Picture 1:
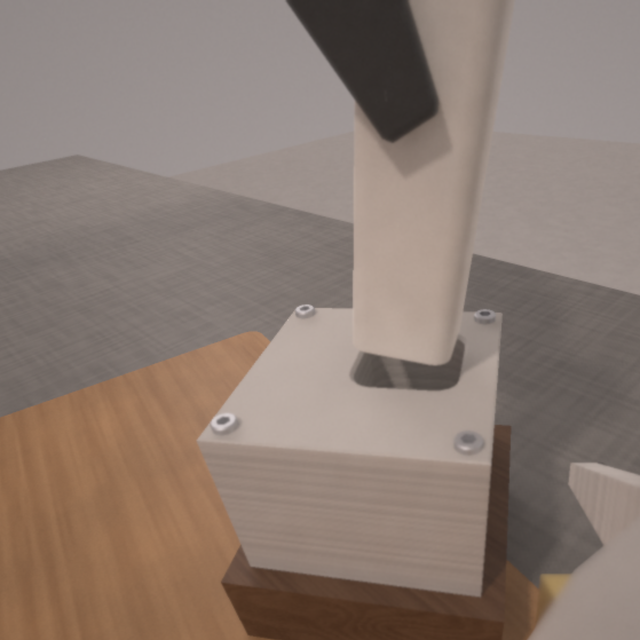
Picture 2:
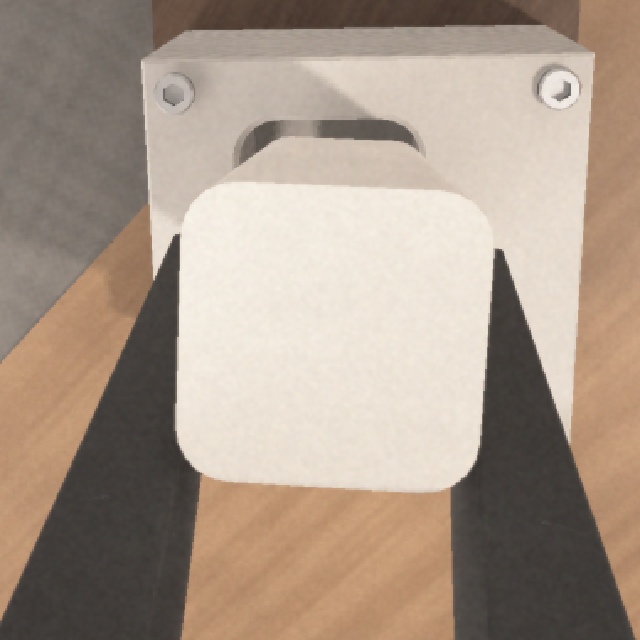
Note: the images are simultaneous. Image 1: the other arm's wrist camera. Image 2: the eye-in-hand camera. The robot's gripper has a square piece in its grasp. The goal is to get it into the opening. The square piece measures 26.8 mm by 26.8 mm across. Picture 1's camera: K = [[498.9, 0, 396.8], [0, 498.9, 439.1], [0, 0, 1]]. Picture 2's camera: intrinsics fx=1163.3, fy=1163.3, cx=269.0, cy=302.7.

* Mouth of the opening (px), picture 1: (410, 357)
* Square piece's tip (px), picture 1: (408, 333)
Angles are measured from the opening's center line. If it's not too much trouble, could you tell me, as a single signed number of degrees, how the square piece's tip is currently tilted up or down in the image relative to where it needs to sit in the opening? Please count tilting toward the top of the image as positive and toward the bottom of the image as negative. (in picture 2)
-8°
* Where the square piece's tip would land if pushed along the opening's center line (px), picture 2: (340, 208)
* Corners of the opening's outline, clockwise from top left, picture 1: (372, 330), (467, 334), (457, 390), (347, 384)
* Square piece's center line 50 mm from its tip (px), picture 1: (427, 128)
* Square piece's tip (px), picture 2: (339, 221)
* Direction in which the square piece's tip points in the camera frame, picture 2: [0.07, -0.18, 0.98]
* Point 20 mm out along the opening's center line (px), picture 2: (326, 240)
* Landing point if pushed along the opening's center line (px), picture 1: (410, 361)
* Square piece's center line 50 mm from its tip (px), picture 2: (336, 269)
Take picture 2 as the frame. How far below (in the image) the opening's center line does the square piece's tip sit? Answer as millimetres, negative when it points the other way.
-0.2
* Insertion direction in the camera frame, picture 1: [0.07, 0.76, 0.65]
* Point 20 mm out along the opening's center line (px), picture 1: (407, 293)
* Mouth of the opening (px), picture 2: (329, 209)
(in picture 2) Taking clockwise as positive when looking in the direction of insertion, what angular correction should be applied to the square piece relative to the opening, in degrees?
-3°
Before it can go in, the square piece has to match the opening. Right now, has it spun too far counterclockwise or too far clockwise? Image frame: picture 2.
clockwise
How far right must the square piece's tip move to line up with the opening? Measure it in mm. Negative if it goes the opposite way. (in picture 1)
0.2
